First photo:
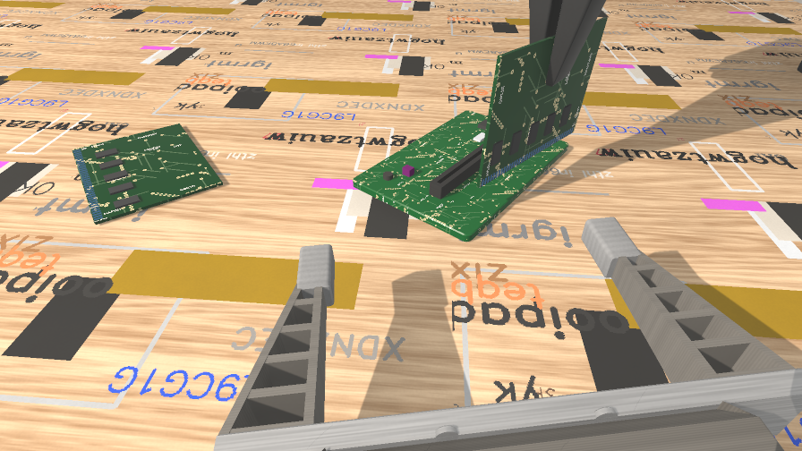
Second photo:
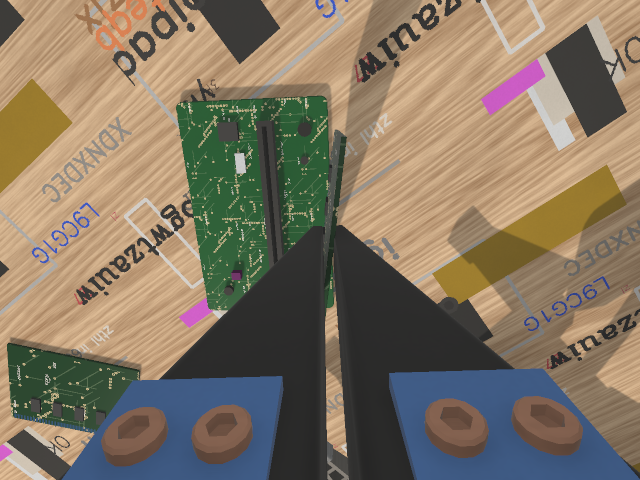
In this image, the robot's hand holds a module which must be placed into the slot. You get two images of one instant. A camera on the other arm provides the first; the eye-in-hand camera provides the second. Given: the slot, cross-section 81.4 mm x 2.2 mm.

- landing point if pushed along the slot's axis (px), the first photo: (526, 169)
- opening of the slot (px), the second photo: (271, 212)
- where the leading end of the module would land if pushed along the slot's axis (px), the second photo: (326, 214)

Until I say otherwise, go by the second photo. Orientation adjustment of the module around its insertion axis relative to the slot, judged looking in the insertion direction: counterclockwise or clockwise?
counterclockwise

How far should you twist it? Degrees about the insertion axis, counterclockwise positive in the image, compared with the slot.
+7.9
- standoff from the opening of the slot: 7.2 mm
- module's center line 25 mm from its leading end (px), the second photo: (327, 234)
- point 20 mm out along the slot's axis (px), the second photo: (264, 223)
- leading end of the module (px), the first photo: (529, 157)

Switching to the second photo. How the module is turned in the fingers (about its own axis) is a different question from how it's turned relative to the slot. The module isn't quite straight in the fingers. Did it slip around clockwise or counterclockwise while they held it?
It slipped around clockwise, 7.9 degrees.

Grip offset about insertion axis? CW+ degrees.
+7.9°
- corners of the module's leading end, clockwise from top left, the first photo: (479, 185), (569, 132), (571, 133), (481, 186)
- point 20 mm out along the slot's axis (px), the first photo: (486, 116)
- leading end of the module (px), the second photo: (326, 218)
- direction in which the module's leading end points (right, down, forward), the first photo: [-0.03, 0.77, 0.64]
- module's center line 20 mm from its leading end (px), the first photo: (538, 120)
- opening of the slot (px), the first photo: (482, 150)

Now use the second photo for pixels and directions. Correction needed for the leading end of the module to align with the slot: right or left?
left

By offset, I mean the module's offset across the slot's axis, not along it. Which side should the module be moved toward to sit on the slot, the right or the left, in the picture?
left

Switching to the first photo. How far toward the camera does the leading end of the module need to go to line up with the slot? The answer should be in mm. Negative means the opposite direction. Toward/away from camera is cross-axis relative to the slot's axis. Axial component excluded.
-12.7

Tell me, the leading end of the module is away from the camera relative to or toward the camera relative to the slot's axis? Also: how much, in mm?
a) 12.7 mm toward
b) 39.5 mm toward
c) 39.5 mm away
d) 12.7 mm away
a
